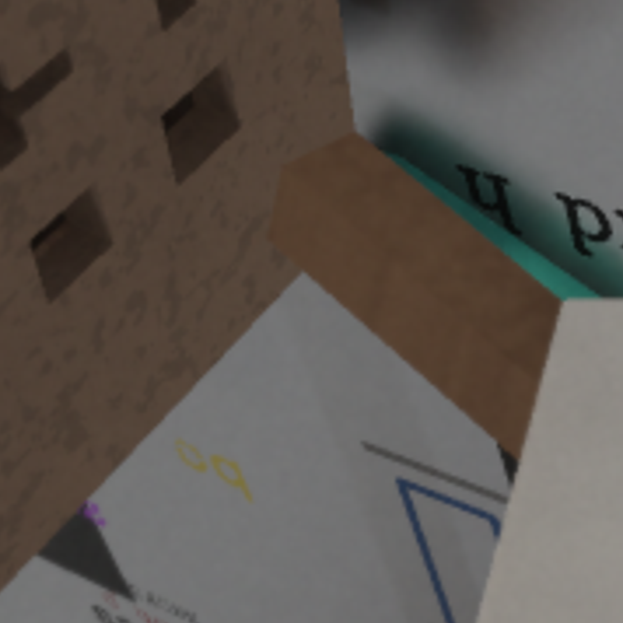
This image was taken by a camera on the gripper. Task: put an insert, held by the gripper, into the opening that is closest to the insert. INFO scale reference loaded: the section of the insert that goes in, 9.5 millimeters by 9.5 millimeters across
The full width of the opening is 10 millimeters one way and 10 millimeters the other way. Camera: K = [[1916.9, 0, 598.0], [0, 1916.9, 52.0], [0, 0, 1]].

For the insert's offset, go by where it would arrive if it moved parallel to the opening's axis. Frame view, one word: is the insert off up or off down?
down
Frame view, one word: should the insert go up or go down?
up
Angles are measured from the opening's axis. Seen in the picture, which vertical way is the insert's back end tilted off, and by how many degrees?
Down, 13°
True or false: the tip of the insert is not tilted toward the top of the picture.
False
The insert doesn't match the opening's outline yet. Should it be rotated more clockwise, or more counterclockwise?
It should be rotated more counterclockwise.
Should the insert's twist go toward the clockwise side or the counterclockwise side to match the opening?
counterclockwise
